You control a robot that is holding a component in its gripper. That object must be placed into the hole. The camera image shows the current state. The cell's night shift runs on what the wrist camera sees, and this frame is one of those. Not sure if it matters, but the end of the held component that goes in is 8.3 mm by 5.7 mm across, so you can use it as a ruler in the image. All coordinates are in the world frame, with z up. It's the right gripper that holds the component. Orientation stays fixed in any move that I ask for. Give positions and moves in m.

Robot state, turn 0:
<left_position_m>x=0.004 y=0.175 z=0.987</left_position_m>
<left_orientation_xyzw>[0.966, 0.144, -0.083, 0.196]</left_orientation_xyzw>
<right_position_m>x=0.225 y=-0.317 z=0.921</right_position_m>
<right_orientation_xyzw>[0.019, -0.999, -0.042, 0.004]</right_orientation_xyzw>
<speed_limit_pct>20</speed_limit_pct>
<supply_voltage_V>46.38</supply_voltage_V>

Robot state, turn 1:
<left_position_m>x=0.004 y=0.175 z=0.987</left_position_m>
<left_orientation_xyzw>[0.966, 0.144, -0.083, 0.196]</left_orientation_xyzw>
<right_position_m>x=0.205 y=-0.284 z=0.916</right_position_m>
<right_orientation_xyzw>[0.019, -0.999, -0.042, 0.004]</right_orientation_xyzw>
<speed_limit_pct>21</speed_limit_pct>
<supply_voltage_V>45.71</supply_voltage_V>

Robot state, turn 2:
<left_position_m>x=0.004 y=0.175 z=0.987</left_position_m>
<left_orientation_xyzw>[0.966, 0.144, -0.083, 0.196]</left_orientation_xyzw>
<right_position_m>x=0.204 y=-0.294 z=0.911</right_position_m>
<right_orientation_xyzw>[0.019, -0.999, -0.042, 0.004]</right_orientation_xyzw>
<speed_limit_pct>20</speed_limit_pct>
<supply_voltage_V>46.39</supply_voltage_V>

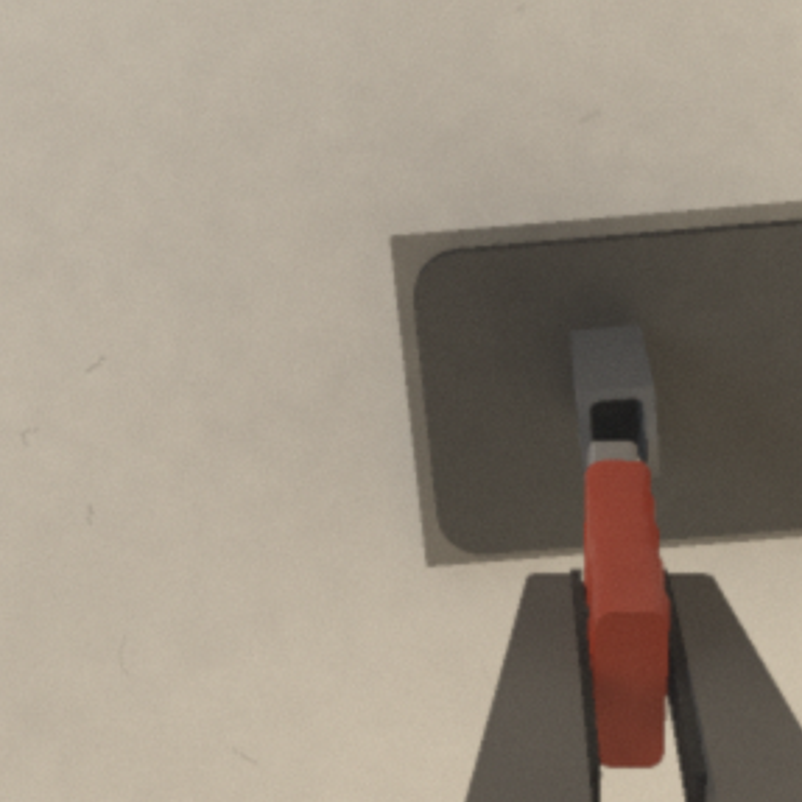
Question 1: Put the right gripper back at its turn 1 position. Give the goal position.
x=0.205 y=-0.284 z=0.916

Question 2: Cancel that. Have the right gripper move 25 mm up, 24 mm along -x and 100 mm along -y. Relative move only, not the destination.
x=-0.024 y=-0.100 z=0.025
